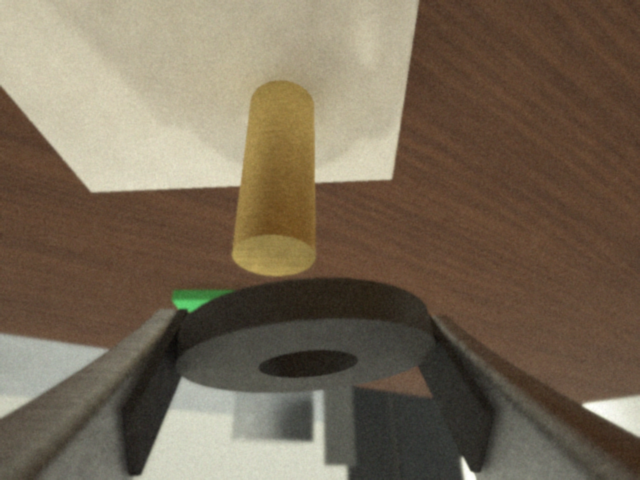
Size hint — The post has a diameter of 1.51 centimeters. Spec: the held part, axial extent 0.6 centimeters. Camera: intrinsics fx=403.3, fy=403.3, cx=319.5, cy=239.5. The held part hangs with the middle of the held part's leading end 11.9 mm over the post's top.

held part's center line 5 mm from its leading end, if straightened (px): (306, 359)
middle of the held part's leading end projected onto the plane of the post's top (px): (306, 272)
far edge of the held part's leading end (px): (301, 363)

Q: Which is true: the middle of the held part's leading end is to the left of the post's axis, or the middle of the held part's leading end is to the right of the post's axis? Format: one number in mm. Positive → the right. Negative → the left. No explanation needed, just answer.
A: 6.2

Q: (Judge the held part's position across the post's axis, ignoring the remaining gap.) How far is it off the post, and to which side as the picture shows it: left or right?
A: 6.2 mm to the right

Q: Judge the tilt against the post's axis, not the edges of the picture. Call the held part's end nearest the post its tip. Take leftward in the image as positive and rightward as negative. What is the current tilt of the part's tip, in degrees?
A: 4°

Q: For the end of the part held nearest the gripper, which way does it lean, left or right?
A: right
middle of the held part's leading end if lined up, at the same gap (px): (270, 319)
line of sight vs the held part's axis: 71 degrees
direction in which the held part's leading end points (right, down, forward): [-0.08, -0.85, 0.52]
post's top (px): (274, 257)

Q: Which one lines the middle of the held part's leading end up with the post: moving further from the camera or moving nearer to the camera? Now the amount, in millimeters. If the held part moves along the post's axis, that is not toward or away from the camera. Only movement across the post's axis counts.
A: nearer, 5.7 mm

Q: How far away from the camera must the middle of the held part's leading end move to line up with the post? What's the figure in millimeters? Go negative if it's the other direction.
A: -5.7
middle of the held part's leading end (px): (306, 331)
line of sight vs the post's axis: 61 degrees
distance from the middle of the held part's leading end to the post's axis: 8.4 mm
